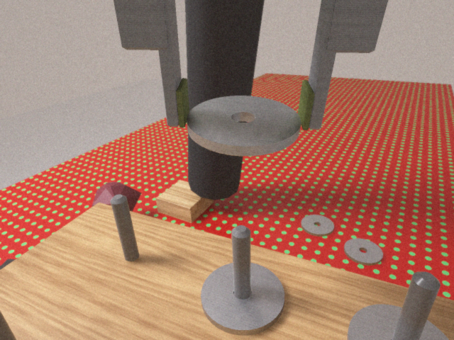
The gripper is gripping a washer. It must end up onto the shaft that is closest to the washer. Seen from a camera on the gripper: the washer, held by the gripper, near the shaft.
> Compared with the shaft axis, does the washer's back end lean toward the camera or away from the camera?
Toward

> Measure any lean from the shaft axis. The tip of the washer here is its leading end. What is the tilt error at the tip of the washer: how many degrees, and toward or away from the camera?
7.8° away from the camera

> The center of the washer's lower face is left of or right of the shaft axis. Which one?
Right

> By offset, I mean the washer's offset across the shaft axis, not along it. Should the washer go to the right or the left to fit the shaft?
It should go to the left.

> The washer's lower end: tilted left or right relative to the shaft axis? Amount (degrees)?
2.8° left

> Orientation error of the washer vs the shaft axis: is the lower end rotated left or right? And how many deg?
2.8° left

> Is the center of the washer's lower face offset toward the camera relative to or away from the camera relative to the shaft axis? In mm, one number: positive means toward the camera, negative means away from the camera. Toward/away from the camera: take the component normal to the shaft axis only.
-1.5
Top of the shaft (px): (241, 228)
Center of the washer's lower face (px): (243, 126)
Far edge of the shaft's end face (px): (241, 225)
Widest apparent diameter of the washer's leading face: 112 px
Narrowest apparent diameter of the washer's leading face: 52 px
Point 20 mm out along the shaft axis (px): (240, 190)
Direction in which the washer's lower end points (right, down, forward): [0.00, 0.82, 0.58]
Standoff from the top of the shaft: 47.9 mm
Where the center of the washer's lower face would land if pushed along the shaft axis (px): (244, 226)
